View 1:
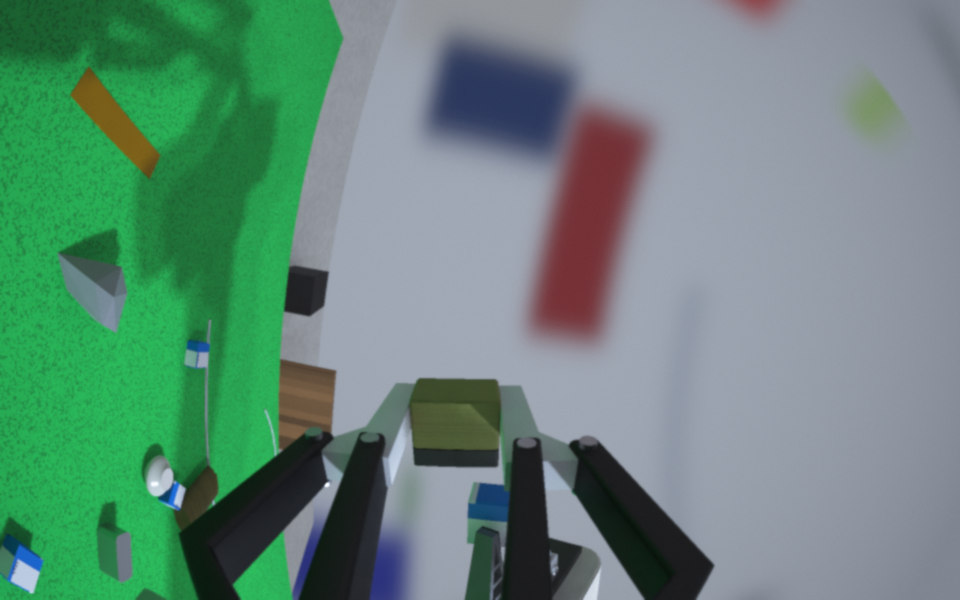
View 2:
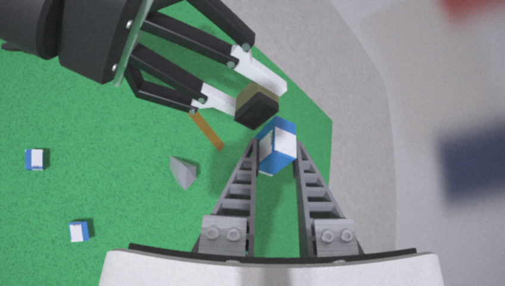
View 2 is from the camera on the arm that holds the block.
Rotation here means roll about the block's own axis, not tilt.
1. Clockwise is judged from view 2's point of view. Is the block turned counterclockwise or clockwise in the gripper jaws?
clockwise
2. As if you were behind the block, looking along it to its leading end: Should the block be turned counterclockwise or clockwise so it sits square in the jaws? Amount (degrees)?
27° counterclockwise
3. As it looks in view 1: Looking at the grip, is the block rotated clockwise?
no
